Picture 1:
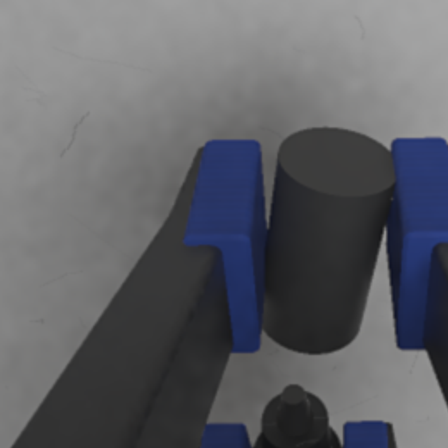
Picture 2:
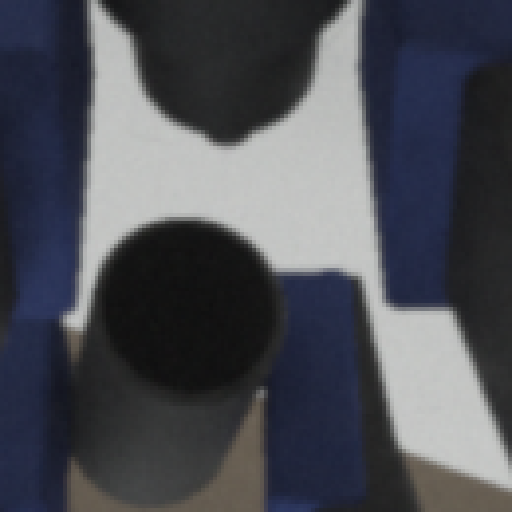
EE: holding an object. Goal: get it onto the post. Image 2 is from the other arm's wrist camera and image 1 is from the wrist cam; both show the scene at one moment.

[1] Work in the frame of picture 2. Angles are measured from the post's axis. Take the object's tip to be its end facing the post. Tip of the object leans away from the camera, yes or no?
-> No
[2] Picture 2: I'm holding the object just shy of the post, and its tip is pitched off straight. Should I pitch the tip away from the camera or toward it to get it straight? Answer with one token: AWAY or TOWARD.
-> AWAY
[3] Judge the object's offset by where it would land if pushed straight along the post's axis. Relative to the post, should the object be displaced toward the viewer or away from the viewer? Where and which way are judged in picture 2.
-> Away from the viewer
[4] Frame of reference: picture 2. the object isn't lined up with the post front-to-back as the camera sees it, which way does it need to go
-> back, away from the camera
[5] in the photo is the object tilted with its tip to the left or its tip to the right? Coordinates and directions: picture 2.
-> right
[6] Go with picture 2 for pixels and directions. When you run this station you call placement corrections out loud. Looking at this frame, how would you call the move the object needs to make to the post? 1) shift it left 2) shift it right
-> 2
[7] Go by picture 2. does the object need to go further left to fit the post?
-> no
